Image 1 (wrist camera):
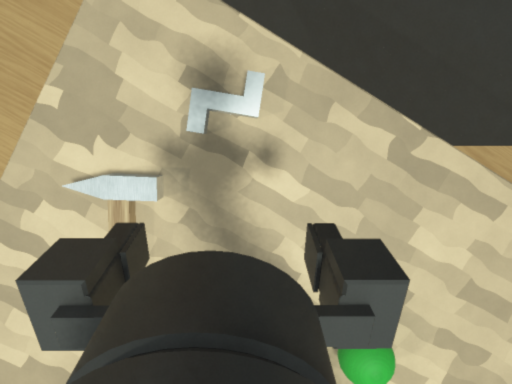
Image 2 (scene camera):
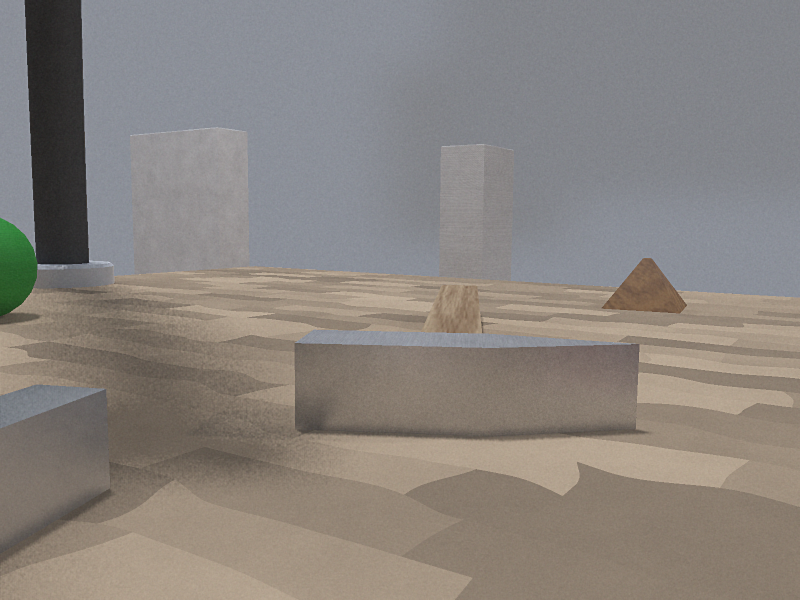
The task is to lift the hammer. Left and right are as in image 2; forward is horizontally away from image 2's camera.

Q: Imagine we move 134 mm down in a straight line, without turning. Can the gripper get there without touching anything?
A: Yes
